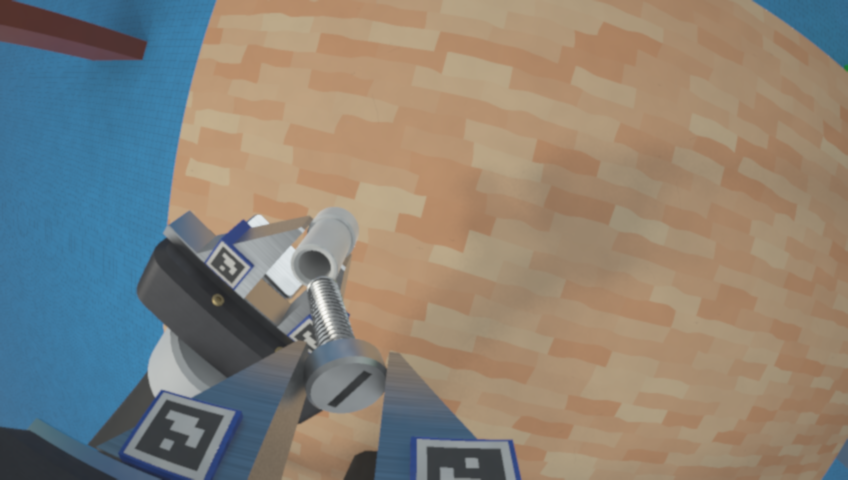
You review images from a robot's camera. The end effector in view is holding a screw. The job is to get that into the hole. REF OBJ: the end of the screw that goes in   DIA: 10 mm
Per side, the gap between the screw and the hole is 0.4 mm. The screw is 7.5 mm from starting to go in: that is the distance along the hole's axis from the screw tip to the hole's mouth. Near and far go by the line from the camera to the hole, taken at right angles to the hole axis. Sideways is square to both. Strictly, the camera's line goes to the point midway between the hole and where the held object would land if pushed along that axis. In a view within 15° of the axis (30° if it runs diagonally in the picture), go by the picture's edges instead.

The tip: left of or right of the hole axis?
right
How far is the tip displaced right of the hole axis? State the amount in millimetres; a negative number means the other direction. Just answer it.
+5.5
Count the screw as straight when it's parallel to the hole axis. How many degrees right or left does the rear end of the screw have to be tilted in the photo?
20.8° left.
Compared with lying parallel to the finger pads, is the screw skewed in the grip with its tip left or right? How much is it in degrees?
20.9° left
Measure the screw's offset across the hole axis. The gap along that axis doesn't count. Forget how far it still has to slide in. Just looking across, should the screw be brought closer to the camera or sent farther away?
closer
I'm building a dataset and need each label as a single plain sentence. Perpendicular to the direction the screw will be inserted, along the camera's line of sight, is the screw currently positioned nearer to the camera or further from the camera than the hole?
It is positioned further from the camera.
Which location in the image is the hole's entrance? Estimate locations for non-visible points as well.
(313, 267)
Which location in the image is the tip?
(322, 289)
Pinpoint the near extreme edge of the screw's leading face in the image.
(329, 276)
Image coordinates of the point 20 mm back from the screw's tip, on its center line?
(333, 333)
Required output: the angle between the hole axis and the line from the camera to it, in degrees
30.8
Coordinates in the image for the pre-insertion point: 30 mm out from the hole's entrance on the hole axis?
(283, 321)
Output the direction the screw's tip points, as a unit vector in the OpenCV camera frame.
[-0.35, -0.46, 0.82]
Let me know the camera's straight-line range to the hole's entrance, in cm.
12.1 cm
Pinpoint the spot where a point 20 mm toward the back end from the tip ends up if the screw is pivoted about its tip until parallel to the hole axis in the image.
(305, 327)
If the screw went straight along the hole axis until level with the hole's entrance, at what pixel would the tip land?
(328, 277)
